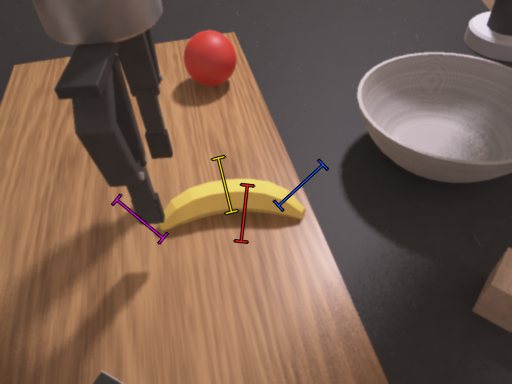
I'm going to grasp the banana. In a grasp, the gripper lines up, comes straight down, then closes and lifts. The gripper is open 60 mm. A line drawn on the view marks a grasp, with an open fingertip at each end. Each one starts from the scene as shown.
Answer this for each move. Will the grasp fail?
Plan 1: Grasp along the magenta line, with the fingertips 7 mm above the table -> Yes.
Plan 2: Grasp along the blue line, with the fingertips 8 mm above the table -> Yes.
